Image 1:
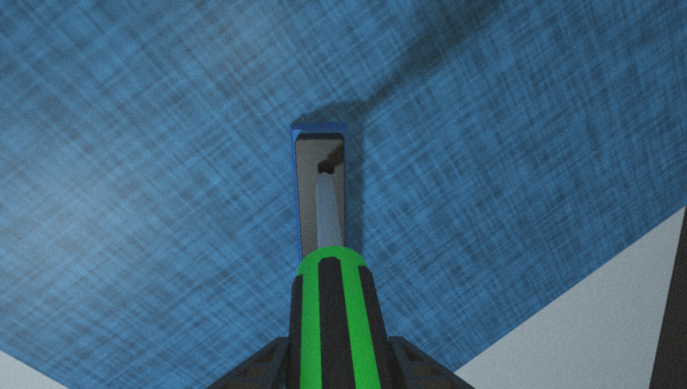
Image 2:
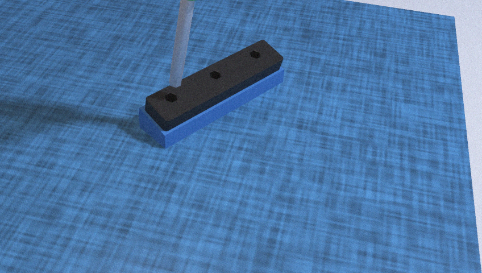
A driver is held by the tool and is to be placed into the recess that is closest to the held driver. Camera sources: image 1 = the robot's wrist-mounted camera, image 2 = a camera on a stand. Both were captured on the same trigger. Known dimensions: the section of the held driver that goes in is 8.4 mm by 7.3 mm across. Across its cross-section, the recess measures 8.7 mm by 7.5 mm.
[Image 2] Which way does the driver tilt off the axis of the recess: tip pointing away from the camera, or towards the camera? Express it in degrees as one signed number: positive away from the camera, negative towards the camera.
-5

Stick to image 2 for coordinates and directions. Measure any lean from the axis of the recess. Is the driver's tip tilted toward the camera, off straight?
Yes.

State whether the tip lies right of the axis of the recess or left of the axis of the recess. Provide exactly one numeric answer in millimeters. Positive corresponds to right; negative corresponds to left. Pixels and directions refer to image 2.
+1

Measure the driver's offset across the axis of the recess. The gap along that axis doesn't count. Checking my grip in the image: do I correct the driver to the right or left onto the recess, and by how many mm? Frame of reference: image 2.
Left, 1 mm

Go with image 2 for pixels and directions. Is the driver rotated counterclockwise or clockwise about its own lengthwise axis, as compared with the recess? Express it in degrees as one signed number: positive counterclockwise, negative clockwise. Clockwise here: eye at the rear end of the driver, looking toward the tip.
-1

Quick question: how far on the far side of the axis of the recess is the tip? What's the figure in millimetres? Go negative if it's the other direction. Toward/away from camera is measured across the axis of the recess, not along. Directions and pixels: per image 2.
+1
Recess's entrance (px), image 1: (326, 168)
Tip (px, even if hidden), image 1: (324, 179)
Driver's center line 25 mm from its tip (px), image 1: (326, 202)
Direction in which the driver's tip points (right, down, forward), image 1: [-0.09, -0.44, 0.90]
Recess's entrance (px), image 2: (171, 97)
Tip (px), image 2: (174, 83)
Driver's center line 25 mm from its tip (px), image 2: (179, 55)
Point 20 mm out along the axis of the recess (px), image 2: (174, 77)
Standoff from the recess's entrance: 13 mm
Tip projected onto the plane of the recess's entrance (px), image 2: (172, 96)
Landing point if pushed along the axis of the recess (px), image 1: (325, 170)
